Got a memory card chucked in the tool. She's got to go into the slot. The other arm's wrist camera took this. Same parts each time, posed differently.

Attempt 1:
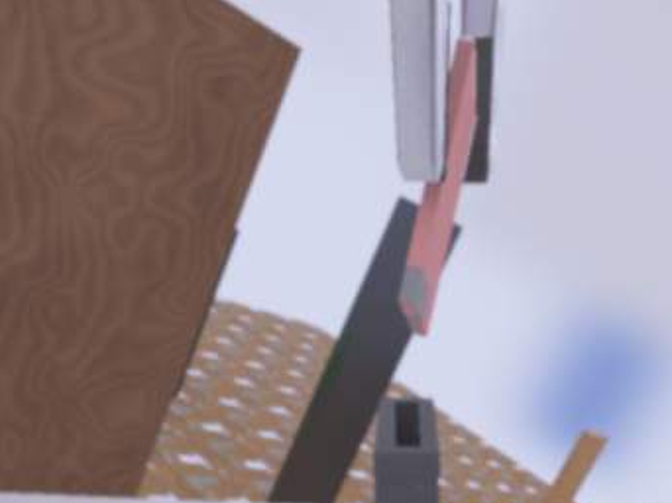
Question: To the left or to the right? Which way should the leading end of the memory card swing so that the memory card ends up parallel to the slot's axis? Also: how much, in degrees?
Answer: 12.9 degrees right

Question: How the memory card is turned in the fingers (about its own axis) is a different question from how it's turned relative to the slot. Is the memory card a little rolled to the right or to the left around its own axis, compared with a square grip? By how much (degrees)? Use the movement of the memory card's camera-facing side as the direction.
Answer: 6.7 degrees right

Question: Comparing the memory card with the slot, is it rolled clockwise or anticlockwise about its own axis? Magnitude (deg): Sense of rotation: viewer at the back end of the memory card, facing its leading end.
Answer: 7.1 degrees clockwise

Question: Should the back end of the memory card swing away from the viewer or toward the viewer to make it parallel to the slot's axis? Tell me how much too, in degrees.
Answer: 17.2 degrees toward
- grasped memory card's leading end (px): [413, 321]

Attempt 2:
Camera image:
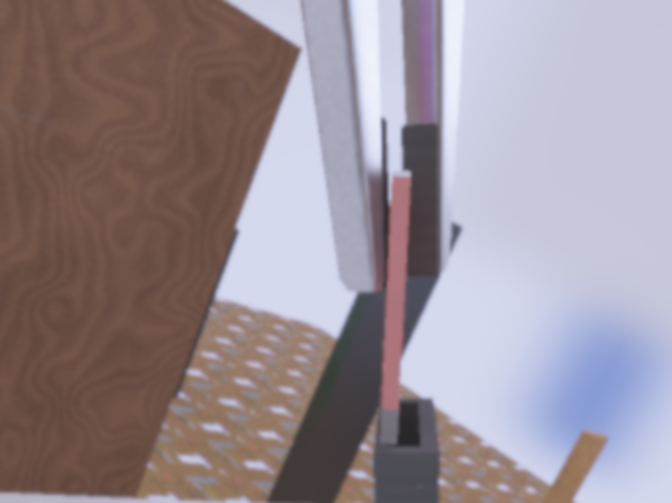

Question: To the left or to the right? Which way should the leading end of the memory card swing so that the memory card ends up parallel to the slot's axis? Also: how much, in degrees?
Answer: 3.1 degrees right

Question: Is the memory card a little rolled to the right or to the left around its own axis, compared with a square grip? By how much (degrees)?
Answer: 24.8 degrees right

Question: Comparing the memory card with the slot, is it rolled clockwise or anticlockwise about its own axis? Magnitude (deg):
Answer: 1.1 degrees anticlockwise

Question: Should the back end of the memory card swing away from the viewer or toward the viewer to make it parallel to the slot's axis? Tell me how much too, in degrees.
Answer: 0.3 degrees toward
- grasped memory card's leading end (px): [388, 421]

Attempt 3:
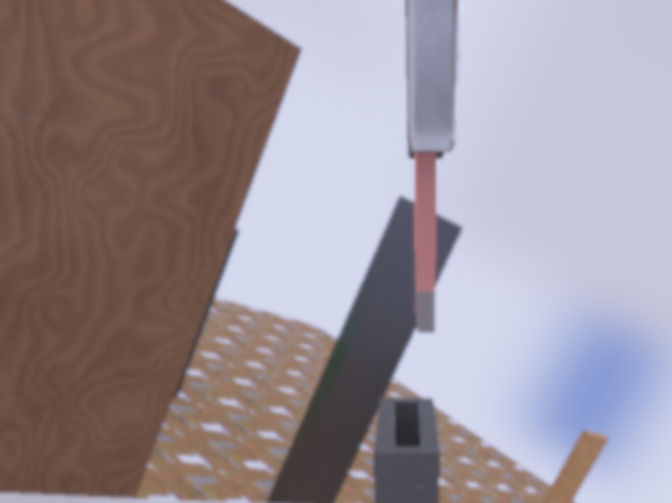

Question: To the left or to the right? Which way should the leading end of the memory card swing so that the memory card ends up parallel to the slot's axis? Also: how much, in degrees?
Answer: 0.5 degrees left

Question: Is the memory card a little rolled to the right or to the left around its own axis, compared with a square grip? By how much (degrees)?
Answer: 0.0 degrees

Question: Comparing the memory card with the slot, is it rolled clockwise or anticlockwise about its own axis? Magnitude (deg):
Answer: 0.0 degrees

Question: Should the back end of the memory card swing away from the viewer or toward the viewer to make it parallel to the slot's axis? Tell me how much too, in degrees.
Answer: 0.8 degrees away
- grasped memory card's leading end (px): [424, 317]

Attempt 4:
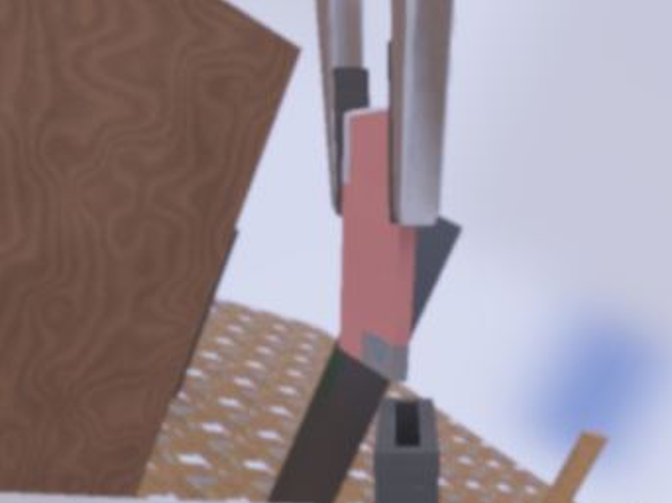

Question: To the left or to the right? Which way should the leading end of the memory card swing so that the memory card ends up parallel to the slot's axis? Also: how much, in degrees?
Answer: 3.1 degrees right

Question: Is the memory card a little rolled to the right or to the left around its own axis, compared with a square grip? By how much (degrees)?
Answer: 2.6 degrees right

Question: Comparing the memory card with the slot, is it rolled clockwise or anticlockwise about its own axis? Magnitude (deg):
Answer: 20.6 degrees anticlockwise

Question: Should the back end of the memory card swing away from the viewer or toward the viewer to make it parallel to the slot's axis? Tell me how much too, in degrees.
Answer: 0.1 degrees away
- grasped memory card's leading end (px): [370, 363]

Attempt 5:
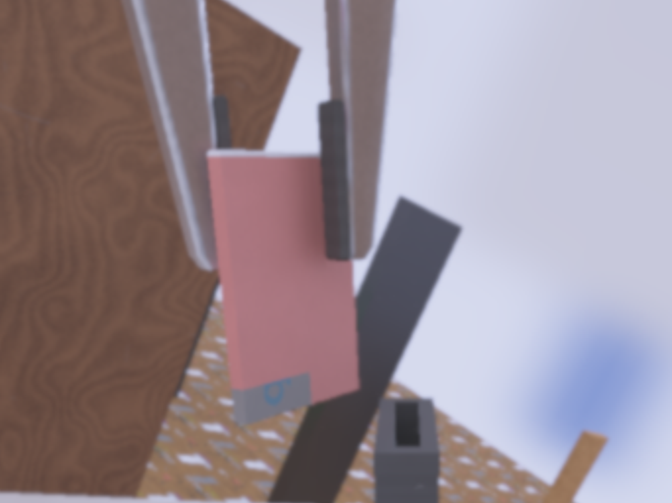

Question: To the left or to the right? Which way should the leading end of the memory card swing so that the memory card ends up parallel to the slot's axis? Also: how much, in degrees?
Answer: 1.1 degrees left

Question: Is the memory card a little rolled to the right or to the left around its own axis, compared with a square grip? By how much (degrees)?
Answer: 26.1 degrees right

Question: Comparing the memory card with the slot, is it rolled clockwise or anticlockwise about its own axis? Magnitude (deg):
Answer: 33.8 degrees clockwise

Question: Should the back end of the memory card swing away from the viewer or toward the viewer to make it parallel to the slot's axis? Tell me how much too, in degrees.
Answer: 0.0 degrees
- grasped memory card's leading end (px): [301, 405]

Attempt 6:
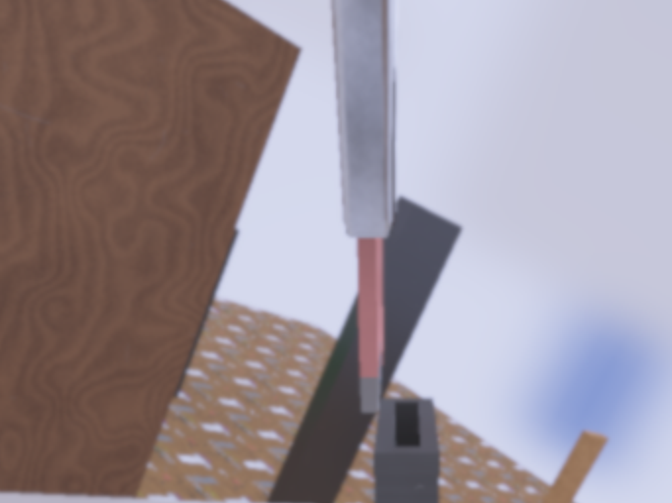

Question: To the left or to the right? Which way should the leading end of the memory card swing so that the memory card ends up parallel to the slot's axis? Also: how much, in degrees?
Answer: 0.0 degrees

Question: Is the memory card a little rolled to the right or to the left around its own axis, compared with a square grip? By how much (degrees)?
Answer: 0.0 degrees

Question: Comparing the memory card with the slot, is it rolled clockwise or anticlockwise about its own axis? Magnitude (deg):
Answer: 0.0 degrees

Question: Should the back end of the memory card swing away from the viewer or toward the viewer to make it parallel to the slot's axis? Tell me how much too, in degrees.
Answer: 10.1 degrees away
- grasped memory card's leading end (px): [373, 376]

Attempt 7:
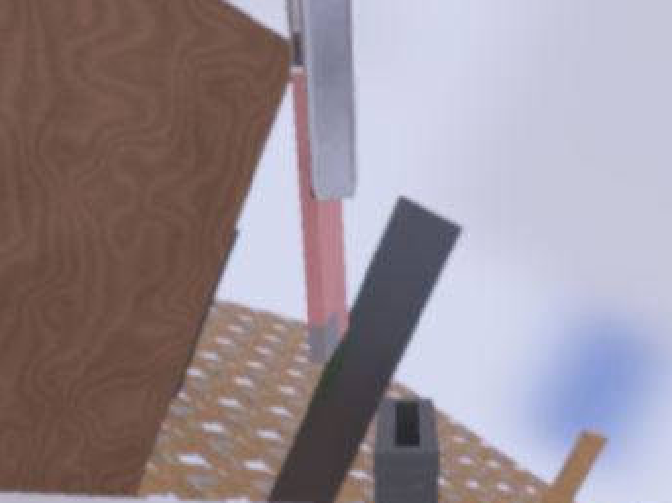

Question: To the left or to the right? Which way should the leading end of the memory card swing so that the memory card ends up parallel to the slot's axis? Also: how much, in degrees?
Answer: 1.2 degrees left

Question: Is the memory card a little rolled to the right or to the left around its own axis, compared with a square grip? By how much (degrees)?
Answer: 11.3 degrees left

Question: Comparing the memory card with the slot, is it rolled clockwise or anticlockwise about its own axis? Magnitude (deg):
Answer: 2.7 degrees clockwise

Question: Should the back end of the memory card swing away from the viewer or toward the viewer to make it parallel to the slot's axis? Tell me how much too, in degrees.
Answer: 1.8 degrees away
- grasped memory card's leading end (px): [331, 344]

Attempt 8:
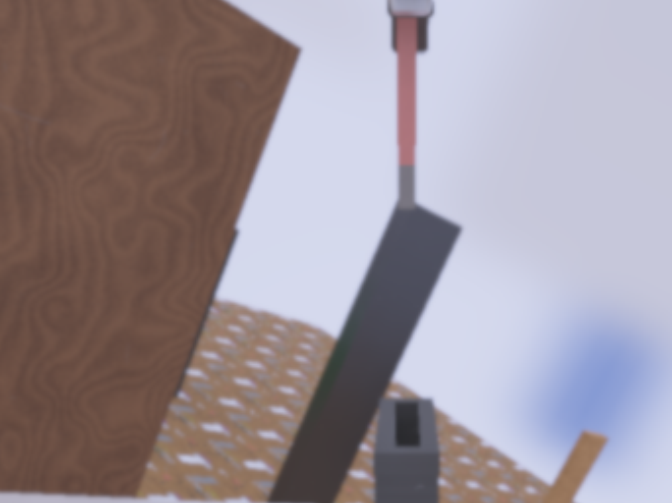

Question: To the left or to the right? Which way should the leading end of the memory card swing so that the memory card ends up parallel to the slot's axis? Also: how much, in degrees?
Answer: 0.0 degrees

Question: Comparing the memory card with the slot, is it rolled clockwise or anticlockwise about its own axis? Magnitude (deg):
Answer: 0.0 degrees

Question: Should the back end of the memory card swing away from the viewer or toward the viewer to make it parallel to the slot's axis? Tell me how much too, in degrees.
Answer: 0.0 degrees
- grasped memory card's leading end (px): [406, 206]
